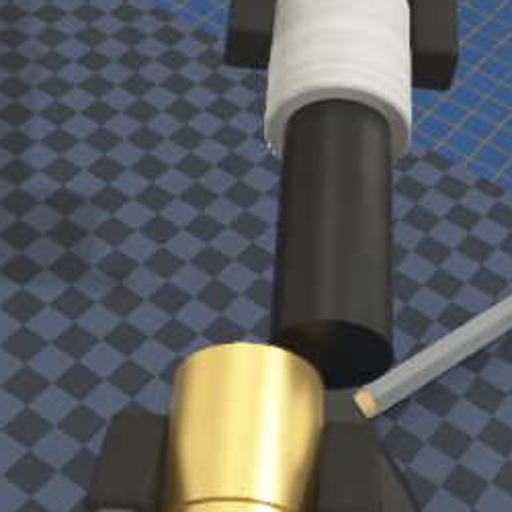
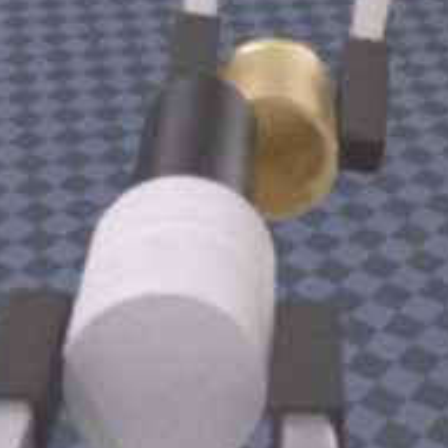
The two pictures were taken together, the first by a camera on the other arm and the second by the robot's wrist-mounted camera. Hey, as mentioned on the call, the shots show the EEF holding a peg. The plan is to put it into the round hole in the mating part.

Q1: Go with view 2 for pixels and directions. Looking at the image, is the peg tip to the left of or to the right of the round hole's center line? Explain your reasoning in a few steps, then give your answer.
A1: Tip at (201, 129), round hole at (270, 159)
Gap along the axis ≈ 2.4 mm
Pushed straight in, it lands at (201, 123)
Its miss has a component of 71.1 px to the left
Scale that way ≈ 6.71 px/mm
Offset = 71.1 / 6.71 = 10.6 mm
Final answer: Left
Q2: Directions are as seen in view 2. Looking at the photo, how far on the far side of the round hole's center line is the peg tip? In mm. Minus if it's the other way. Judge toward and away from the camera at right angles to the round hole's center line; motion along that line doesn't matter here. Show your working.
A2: View 2: tip at (201, 129), round hole at (270, 159)
View 1: tip at (330, 355), round hole at (248, 385)
Let g be the gap along the axis, d the offset away from view 2's camera, and s the offset to the right in view 2
s ≈ -10.6 mm
In view 2 it looks -3.9 mm out along the axis: 0.42 g + 0.91 d + 0.05 s = -3.9
In view 1 it looks 4.6 mm out along the axis: 0.85 g - 0.52 d = 4.6
Solving: g = 2.5 mm, d = -4.8 mm
Final answer: -4.8
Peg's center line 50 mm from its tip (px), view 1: (339, 86)
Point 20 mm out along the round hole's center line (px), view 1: (258, 264)
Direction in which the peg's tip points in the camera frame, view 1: [-0.05, 0.70, -0.71]
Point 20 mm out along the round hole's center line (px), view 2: (267, 221)
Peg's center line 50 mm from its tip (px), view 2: (176, 304)
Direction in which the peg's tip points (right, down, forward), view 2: [0.04, -0.23, 0.97]
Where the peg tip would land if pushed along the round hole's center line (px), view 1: (330, 371)
